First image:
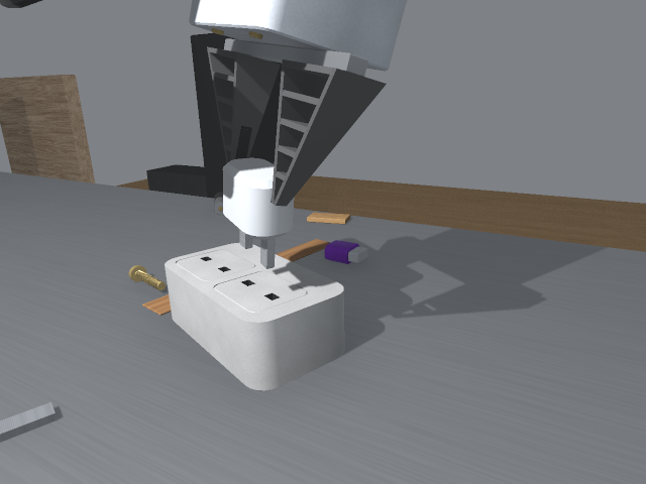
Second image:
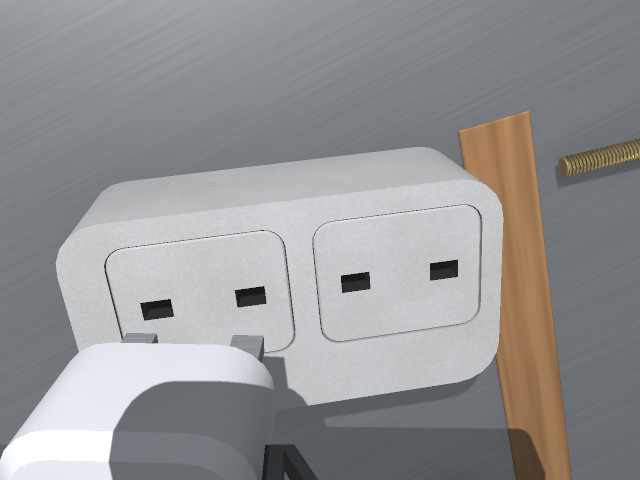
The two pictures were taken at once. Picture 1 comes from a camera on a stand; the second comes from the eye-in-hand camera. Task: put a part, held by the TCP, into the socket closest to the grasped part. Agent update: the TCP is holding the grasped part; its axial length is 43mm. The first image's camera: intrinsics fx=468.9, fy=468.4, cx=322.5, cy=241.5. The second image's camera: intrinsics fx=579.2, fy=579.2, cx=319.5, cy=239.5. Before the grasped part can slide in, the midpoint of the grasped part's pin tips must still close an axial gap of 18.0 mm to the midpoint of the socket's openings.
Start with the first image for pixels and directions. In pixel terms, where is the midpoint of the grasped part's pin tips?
[256, 255]
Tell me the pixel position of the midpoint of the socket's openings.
[259, 289]
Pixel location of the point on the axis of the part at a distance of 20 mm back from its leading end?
[257, 217]
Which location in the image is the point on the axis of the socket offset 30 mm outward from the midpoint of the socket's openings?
[255, 231]
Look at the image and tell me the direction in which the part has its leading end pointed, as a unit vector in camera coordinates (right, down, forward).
[-0.08, 0.90, 0.43]
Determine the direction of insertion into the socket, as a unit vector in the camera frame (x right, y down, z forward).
[0.03, 0.95, 0.32]
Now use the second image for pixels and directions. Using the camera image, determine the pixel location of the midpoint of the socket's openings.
[204, 303]
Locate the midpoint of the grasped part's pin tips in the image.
[196, 341]
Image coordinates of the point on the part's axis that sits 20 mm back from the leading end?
[169, 403]
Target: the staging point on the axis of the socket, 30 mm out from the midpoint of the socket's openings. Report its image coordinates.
[195, 378]
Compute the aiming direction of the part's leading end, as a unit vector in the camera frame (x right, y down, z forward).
[0.04, -0.39, 0.92]
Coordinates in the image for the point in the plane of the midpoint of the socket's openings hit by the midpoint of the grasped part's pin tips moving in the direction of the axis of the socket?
[201, 300]
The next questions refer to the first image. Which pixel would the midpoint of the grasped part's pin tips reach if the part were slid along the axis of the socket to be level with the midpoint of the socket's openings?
[258, 290]
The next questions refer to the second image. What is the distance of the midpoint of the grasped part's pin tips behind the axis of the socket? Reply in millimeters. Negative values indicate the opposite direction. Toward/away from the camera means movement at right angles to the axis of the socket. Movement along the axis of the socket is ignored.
-0.6
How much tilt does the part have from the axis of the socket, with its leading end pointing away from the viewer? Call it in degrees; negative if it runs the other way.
-3
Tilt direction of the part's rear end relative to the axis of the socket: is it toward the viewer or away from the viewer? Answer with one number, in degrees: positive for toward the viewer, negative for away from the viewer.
-3
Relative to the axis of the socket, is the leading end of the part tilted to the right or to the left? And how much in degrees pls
9° right
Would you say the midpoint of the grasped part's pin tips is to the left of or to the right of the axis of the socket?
Left
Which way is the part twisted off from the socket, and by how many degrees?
Clockwise, 5°
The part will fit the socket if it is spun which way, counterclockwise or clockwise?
counterclockwise
